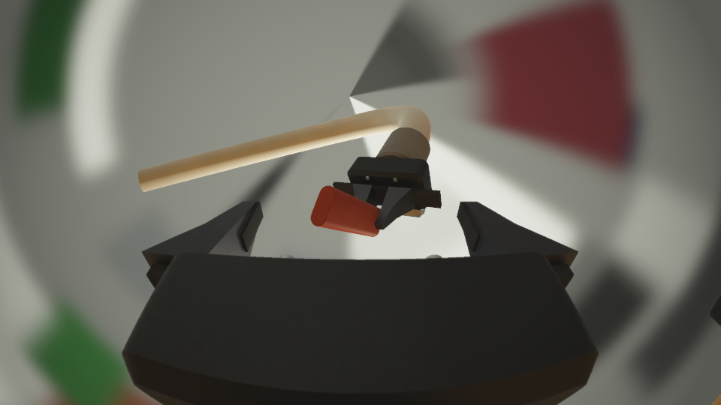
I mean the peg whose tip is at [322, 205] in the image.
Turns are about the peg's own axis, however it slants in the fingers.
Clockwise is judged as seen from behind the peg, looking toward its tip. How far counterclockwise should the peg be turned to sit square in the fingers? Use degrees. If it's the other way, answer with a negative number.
-12
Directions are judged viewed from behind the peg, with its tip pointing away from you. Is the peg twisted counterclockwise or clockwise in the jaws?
Counterclockwise
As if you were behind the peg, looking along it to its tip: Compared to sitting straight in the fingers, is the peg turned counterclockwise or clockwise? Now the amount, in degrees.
12° counterclockwise
